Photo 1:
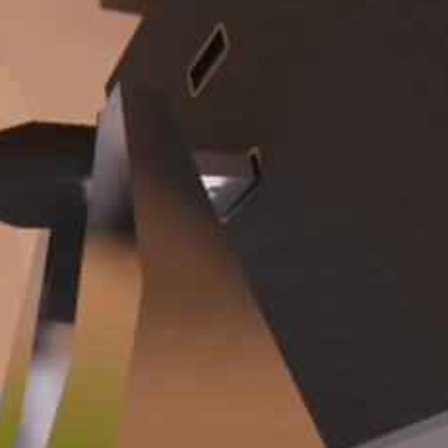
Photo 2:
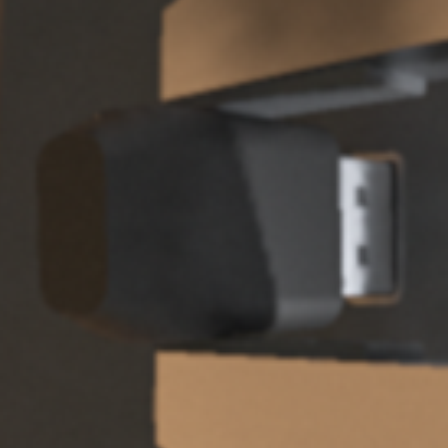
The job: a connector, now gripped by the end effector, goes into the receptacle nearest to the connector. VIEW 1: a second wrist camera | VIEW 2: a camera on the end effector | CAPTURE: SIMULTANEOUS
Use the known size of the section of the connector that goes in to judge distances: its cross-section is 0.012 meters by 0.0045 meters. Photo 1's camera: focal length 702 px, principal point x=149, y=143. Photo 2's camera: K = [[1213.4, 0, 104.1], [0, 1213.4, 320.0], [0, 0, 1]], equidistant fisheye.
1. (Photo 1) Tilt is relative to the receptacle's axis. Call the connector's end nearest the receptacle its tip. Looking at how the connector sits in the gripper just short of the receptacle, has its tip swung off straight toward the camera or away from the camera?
Its tip has swung 3° toward the camera.
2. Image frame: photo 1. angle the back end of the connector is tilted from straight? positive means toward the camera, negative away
-3°
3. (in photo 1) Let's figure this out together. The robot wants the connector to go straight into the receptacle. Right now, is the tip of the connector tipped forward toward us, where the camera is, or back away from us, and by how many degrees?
Forward toward us, 3 degrees.
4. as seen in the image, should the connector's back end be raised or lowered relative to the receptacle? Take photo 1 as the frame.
it should be raised.
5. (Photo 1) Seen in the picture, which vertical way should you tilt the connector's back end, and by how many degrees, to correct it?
Up, 2°
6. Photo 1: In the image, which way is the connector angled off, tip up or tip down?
Tip up
